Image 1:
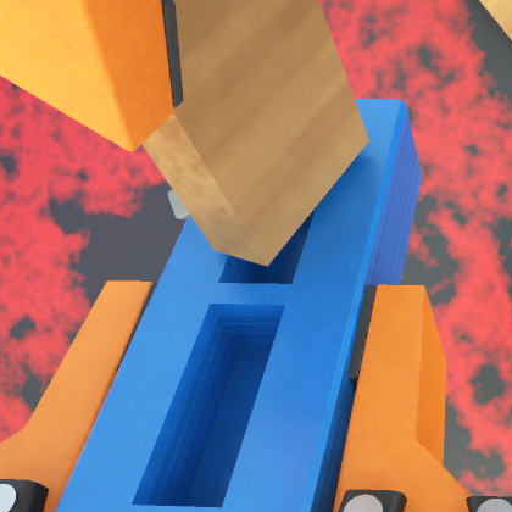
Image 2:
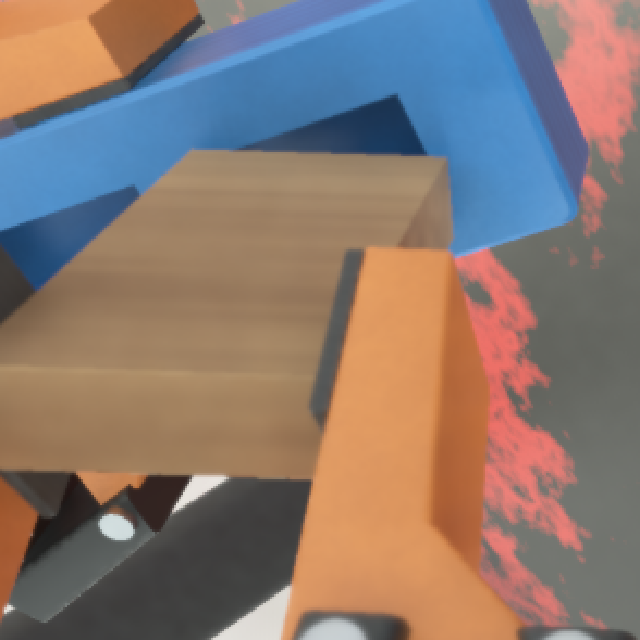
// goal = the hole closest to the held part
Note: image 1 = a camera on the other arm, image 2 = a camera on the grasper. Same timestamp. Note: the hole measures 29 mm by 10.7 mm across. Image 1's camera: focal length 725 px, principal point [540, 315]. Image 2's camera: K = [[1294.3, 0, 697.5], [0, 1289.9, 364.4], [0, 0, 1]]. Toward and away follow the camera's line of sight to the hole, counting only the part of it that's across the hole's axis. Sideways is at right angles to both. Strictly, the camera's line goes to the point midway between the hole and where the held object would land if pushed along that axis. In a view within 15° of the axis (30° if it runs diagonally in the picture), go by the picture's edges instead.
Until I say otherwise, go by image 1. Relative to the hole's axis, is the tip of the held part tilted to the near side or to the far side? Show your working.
If it were straight, the held part would be seen about 49° from end-on
It's seen about 51° from end-on
Its back end leans 51 - 49 = 2° to the far side, so its tip points to the near side
Answer: near side
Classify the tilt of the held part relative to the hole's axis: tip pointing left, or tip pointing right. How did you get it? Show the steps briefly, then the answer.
Tip at [296, 194]
30 mm back along its center line: [205, 12]
If it were straight, that would be at [220, 12]
The difference has a component of 13.8 px left
At about 8.66 px/mm, that's 13.8 / 8.66 = 1.6 mm
Its back end leans asin(1.6 / 30) = 3° that way, so its tip points right
Answer: right
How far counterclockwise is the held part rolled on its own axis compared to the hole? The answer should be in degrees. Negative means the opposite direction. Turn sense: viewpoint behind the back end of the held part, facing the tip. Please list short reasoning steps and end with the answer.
Across its tip, its midline runs from [241, 259] to [345, 136]
Matched to the hole, that would run from [272, 263] to [317, 134]
So it's rolled about 21° clockwise
Answer: -21
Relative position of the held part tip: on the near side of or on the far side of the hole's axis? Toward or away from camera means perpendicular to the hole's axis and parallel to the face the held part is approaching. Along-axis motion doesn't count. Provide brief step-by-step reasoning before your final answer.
Image 1: tip at [296, 194], hole at [281, 209]
Image 2: tip at [325, 193], hole at [301, 177]
Let g be the gap along the axis, d the offset away from image 1's camera, and s the offset to the right in image 1
s ≈ 3.0 mm
In image 1 it looks 1.3 mm out along the axis: 0.75 g + 0.66 d - 0.01 s = 1.3
In image 2 it looks 0.1 mm out along the axis: 0.49 g - 0.87 d + 0.06 s = 0.1
Solving: g = 1.1 mm, d = 0.7 mm
Answer: far side
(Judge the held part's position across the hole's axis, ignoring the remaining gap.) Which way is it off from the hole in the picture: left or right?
Right
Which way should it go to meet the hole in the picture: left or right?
Left
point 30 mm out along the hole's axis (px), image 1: [200, 31]
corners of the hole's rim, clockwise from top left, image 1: [271, 145], [335, 145], [291, 283], [218, 282]
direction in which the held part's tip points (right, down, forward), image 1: [0.10, 0.59, 0.80]
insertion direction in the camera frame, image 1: [0.03, 0.59, 0.81]
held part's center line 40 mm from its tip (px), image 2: [194, 367]
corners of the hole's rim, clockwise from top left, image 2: [162, 174], [397, 93], [440, 179], [212, 254]
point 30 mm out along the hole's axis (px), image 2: [213, 312]
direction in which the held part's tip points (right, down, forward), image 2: [0.02, -0.48, 0.87]
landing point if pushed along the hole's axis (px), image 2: [328, 189]
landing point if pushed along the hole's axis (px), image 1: [298, 199]
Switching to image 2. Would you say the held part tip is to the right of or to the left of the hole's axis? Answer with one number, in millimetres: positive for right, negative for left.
3.1
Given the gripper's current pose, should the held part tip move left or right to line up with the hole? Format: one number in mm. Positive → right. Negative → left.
-3.1
